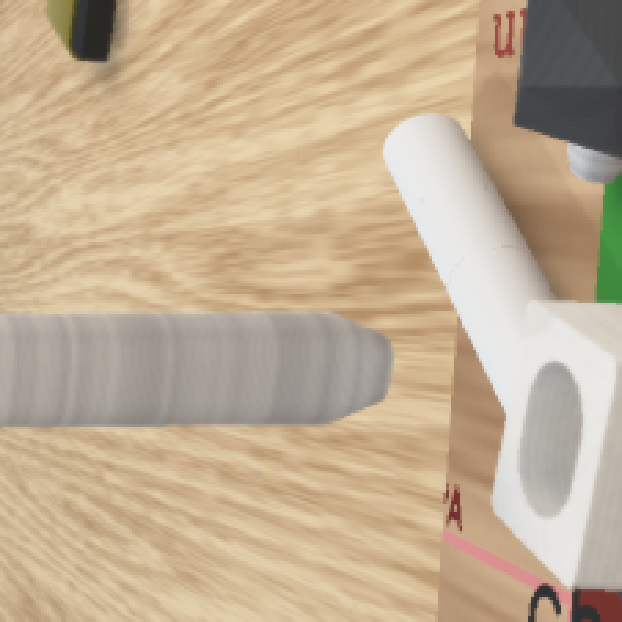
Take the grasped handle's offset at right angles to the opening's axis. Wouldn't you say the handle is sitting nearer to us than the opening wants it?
No
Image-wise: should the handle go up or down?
Down
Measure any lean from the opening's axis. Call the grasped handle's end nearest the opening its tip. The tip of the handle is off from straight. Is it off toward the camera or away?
away
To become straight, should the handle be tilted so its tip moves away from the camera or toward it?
It should be tilted so its tip moves toward the camera.
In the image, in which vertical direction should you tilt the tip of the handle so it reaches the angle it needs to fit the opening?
Down
